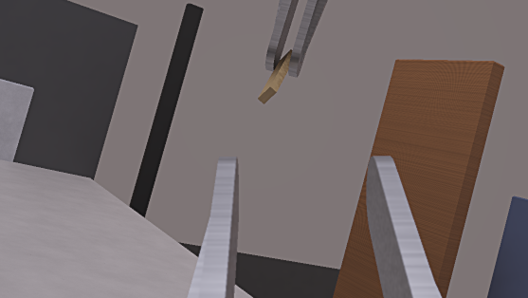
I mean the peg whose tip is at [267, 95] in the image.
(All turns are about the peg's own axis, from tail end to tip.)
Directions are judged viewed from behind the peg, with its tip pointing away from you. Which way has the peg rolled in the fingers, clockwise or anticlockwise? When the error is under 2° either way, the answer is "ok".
anticlockwise

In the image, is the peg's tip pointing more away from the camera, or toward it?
toward

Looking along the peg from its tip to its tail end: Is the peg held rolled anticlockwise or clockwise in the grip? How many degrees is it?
clockwise, 32°

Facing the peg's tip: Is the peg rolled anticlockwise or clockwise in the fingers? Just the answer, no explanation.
clockwise

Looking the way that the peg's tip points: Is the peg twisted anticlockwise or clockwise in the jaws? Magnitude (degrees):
anticlockwise, 32°
